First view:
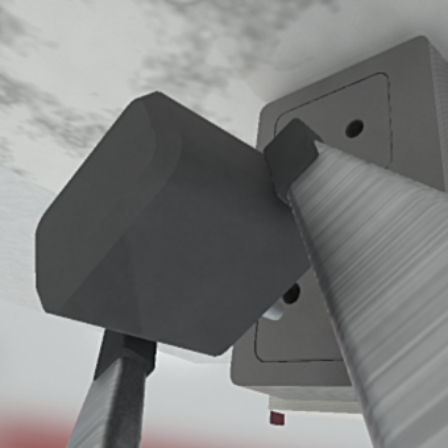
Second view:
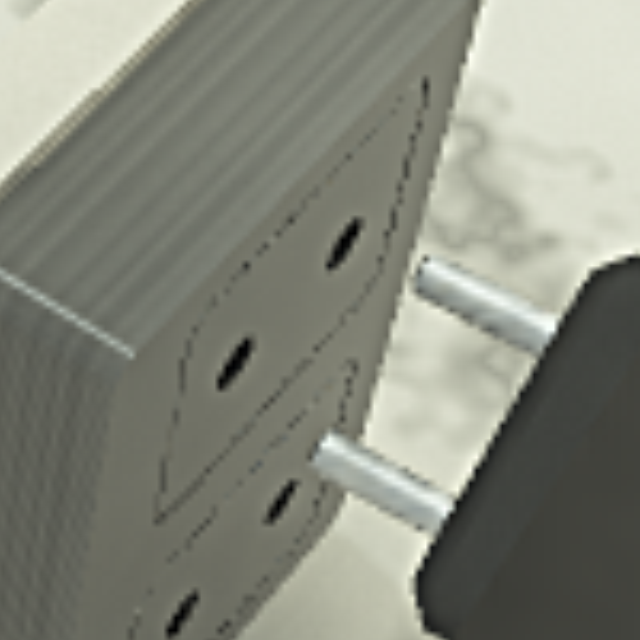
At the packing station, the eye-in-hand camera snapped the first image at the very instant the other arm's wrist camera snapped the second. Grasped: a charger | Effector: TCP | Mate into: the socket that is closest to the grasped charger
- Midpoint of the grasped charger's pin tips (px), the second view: (369, 359)
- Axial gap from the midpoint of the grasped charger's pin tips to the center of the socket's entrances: 10 mm

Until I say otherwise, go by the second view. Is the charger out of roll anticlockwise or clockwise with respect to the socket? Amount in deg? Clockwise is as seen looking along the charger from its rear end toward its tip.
34 degrees anticlockwise
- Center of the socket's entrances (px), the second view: (291, 302)

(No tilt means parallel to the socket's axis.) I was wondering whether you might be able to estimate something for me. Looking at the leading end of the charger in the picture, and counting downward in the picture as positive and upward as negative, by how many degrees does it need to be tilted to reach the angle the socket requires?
-2°

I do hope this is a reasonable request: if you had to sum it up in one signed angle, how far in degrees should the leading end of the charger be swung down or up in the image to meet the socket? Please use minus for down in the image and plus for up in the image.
+2°
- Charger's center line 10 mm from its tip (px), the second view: (463, 410)
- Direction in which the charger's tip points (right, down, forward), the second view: [-0.79, -0.47, 0.39]
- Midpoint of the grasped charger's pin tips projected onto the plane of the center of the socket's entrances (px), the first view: (331, 297)
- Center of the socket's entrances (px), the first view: (321, 288)
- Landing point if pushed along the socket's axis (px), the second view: (278, 305)
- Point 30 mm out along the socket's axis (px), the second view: (564, 464)
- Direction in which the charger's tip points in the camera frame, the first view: [0.72, 0.43, 0.55]

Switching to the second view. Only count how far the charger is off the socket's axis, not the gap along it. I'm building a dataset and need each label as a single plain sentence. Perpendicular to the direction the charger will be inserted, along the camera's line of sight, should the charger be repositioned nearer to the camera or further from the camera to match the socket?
It should be repositioned further from the camera.

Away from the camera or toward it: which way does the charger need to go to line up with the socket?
away
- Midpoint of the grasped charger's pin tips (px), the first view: (305, 283)
